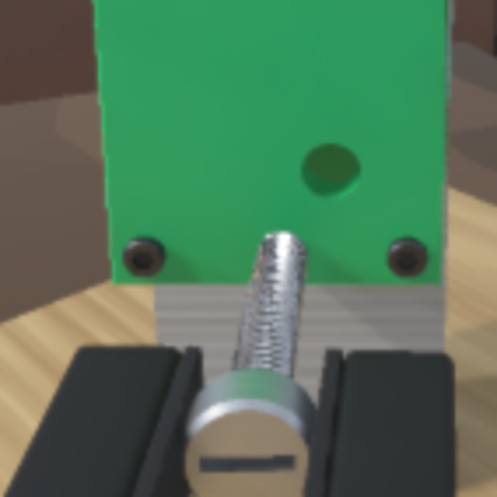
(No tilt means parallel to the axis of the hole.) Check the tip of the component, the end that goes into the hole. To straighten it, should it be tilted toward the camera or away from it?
Toward the camera

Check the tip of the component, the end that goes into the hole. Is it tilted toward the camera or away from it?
Away from it

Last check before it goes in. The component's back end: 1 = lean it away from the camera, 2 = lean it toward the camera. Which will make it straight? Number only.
1

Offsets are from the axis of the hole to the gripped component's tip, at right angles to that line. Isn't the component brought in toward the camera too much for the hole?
No

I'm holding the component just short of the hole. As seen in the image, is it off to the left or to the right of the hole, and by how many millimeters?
To the left, 5.0 mm

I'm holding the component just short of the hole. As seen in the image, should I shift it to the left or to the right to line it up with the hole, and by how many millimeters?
To the right, 5.0 mm

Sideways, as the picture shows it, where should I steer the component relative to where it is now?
Further right
